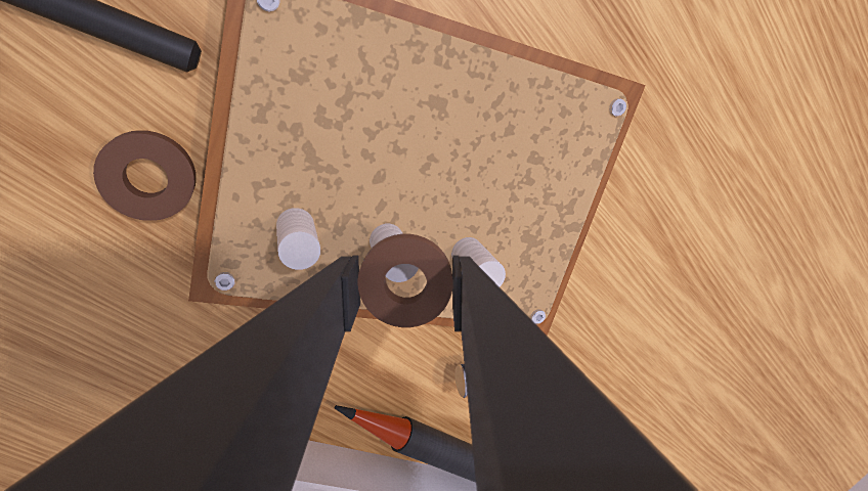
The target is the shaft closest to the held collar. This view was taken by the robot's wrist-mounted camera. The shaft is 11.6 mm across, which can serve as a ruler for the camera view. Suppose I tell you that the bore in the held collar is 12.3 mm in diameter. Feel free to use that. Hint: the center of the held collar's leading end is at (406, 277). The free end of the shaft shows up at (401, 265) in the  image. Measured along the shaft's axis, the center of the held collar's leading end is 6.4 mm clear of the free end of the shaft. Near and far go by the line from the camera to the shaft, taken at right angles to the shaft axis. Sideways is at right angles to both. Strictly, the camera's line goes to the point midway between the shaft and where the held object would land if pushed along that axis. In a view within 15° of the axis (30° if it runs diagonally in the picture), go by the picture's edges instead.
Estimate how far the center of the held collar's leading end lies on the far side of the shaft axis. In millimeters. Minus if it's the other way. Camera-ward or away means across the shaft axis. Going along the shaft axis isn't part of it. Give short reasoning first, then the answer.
Leading end at (406, 277), shaft at (401, 265)
Gap along the axis ≈ 6.4 mm
Pushed straight on, it lands at (401, 268)
Its miss has a component of 3.4 px away from the camera
Scale that way ≈ 2.88 px/mm
Offset = 3.4 / 2.88 = 1.2 mm
Answer: 1.2
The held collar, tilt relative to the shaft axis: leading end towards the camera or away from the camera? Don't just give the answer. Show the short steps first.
Leading end at (406, 277)
10 mm back along its center line: (404, 289)
If it were straight, that would be at (415, 293)
The difference has a component of 7.4 px towards the camera
At about 3.09 px/mm, that's 7.4 / 3.09 = 2.4 mm
Its rear end leans asin(2.4 / 10) = 14° that way, so its leading end points away from the camera
Answer: away
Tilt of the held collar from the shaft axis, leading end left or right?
right
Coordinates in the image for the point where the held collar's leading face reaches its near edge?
(386, 237)
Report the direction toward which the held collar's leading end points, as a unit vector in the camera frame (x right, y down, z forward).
[0.00, -0.29, 0.96]
